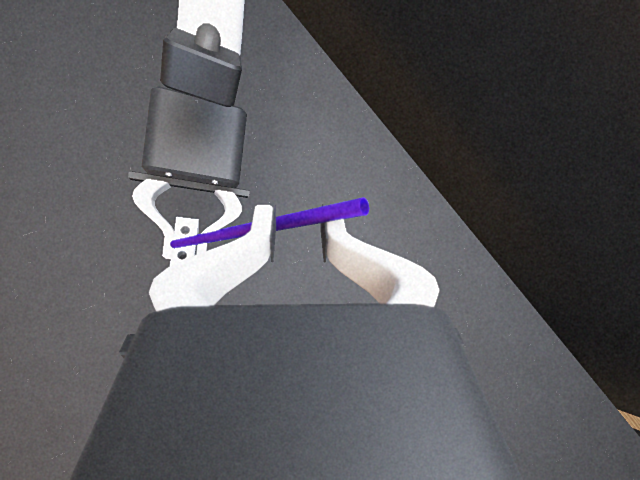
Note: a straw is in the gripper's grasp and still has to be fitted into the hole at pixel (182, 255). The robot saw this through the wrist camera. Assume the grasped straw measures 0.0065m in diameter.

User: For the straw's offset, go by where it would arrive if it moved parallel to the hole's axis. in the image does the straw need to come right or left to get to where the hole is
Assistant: right
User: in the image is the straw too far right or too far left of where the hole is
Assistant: too far left
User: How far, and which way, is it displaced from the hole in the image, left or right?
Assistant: 5 mm left
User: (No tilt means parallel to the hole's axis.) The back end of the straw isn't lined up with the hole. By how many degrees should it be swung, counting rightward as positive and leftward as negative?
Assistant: -27°
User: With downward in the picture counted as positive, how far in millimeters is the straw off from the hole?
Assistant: -6 mm
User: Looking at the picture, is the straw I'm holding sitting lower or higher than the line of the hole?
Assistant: higher
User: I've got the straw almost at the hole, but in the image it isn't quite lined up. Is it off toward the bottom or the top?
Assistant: top
